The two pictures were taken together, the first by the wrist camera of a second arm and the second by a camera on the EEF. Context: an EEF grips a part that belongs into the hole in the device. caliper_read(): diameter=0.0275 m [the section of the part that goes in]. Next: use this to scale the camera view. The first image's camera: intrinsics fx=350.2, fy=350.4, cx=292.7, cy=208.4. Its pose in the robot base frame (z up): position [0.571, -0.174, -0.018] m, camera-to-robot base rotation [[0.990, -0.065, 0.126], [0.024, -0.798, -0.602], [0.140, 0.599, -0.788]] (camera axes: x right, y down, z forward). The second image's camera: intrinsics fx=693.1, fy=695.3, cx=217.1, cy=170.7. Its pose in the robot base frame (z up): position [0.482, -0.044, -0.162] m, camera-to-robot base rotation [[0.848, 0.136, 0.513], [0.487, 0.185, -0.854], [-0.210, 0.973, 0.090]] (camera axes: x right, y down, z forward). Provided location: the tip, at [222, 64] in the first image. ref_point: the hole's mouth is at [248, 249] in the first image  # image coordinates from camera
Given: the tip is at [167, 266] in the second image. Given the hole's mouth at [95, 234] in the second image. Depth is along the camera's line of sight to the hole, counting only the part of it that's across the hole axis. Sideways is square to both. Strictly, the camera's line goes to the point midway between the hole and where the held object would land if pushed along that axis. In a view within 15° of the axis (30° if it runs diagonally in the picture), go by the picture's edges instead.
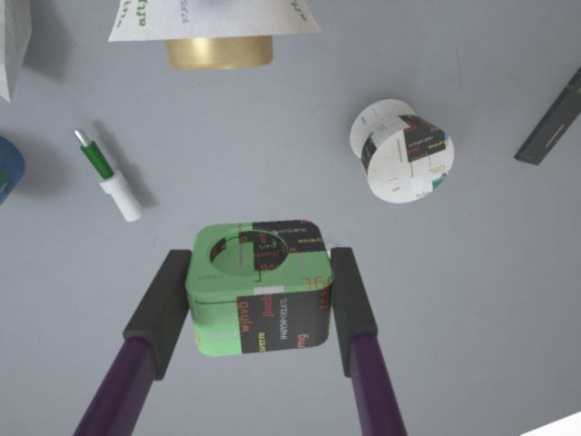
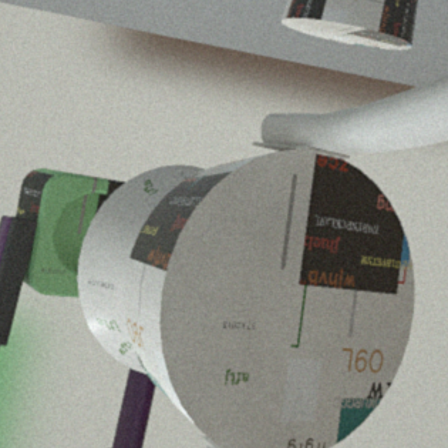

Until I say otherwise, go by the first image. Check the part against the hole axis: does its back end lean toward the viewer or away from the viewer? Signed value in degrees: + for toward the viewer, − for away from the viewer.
-3
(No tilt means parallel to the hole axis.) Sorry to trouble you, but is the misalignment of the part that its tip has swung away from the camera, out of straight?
No
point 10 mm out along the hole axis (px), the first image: [247, 225]
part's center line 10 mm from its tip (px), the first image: [217, 22]
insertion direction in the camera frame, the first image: [-0.01, 0.87, 0.50]
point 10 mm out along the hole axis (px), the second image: [106, 238]
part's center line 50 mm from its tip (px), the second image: [275, 297]
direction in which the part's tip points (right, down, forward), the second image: [-0.49, 0.00, 0.87]
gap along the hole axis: 61.6 mm
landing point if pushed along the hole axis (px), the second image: [85, 233]
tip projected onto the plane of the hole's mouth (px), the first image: [239, 250]
